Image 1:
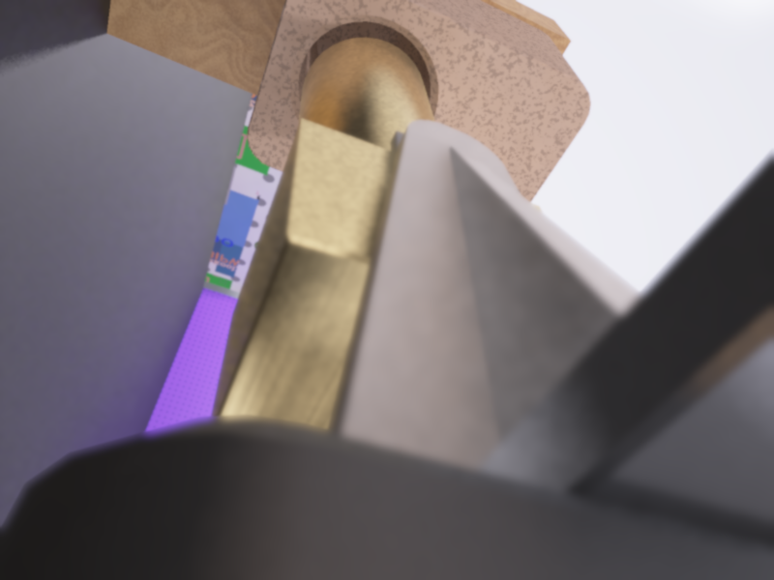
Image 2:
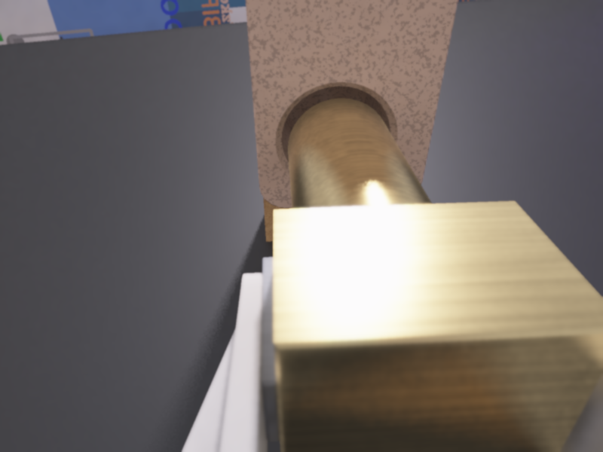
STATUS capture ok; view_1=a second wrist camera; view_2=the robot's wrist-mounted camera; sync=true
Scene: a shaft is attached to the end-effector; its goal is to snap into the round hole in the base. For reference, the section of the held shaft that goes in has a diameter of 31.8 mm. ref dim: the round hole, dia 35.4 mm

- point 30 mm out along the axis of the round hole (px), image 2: (350, 195)
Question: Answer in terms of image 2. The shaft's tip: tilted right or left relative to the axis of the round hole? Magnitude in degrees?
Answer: left, 1°
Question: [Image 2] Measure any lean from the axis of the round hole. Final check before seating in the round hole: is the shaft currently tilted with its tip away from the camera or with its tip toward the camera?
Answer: It is tilted with its tip 5° away from the camera.
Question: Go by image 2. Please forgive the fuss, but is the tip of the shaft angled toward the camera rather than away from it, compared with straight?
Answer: No
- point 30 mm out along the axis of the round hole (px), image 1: (356, 142)
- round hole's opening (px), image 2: (336, 141)
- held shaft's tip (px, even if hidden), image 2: (337, 145)
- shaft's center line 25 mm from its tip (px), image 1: (367, 141)
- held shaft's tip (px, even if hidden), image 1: (363, 98)
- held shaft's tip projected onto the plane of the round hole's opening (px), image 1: (364, 94)
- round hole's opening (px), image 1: (364, 94)
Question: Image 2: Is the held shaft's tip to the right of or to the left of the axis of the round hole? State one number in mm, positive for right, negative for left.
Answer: 0
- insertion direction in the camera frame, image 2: [-0.05, -0.62, 0.79]
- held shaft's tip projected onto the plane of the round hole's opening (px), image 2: (336, 141)
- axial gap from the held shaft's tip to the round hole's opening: 3 mm
